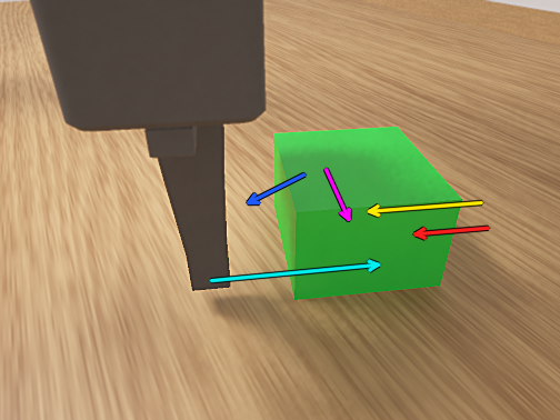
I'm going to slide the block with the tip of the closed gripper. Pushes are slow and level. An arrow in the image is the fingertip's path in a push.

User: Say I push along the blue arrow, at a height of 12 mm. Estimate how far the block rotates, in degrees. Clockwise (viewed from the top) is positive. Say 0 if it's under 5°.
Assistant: -25
